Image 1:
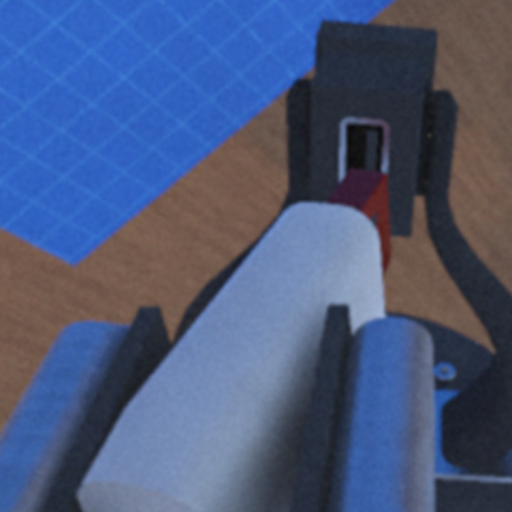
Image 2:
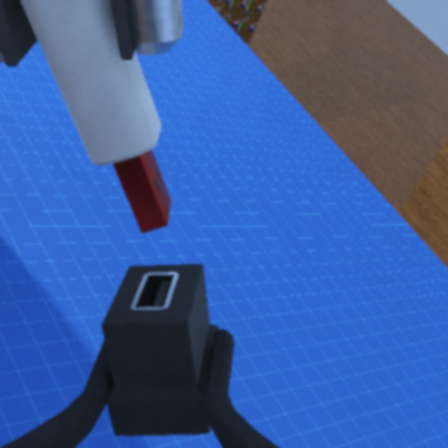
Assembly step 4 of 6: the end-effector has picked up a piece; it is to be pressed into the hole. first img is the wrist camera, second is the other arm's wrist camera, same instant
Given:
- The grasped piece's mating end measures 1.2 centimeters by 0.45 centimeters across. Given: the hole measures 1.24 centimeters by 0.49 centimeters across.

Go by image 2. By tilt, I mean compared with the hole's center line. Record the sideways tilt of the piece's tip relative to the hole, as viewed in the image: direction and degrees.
Right, 13°
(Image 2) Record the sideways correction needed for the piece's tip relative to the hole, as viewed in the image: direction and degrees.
Left, 13°
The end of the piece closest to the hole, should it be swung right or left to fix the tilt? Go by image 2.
It should be swung left.
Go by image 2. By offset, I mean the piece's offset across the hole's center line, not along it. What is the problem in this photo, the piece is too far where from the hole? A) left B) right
B
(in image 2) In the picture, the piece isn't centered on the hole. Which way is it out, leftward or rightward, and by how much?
Rightward, 2.2 mm
